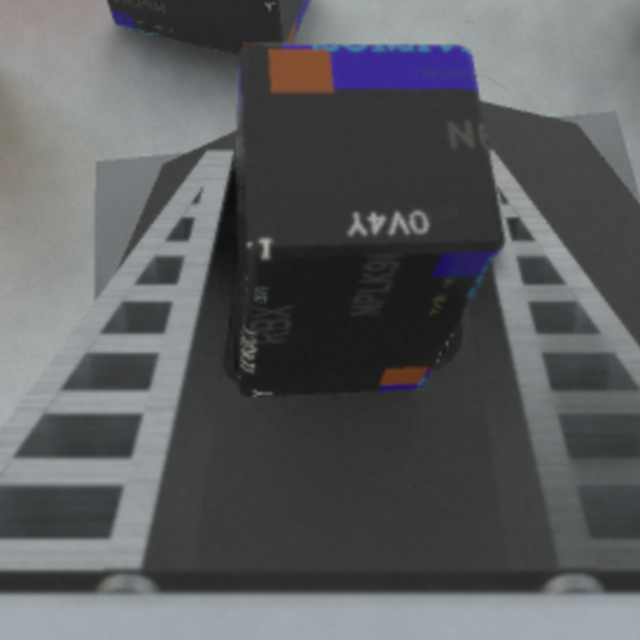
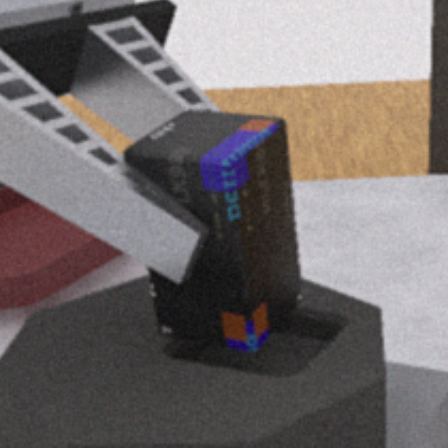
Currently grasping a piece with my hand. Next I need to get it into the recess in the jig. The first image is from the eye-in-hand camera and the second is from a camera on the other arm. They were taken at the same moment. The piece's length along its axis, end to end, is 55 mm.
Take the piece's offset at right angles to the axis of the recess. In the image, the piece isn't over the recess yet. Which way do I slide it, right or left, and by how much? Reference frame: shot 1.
Right, 1.5 mm

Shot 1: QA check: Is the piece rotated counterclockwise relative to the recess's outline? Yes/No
No

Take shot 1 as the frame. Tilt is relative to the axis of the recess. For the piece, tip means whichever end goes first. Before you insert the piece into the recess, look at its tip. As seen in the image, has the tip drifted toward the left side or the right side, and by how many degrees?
The left side, 7 degrees

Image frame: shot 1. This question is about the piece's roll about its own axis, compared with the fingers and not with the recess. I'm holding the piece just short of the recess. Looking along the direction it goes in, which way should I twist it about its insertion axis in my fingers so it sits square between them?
Clockwise

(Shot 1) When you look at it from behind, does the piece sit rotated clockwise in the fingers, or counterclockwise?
counterclockwise

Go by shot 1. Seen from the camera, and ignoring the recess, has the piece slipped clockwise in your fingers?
No

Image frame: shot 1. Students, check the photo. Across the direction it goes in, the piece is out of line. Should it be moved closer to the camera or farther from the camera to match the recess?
Farther

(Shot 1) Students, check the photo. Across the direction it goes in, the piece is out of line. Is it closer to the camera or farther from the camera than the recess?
Closer

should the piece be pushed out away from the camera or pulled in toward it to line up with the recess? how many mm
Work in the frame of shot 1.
pushed out away from the camera, 9.2 mm
